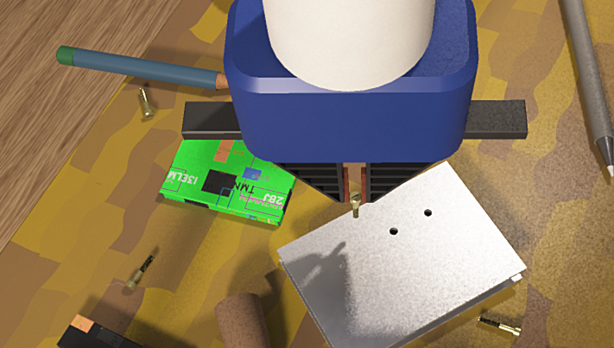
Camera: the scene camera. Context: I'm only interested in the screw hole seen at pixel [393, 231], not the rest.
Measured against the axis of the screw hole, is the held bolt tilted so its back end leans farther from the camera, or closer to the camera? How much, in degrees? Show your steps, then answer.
Tip at [355, 215]
10 mm back along its center line: [355, 206]
If it were straight, that would be at [355, 206]
The difference has a component of 0.0 px farther from the camera
At about 1.91 px/mm, that's 0.0 / 1.91 = 0.0 mm
Its back end leans asin(0.0 / 10) = 0° that way
So: 0°
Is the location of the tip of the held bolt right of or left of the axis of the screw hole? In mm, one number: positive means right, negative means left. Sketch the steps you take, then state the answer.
Tip at [355, 215], screw hole at [393, 231]
Gap along the axis ≈ 14.7 mm
Pushed straight in, it lands at [356, 229]
Its miss has a component of 37.5 px left
Scale that way ≈ 2.05 px/mm
Offset = 37.5 / 2.05 = 18.3 mm
So: -18.3
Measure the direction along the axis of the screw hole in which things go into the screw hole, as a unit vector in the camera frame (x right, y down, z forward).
[0.05, 0.47, 0.88]
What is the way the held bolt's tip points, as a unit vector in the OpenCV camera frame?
[0.05, 0.47, 0.88]
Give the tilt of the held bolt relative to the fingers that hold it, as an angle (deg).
2°
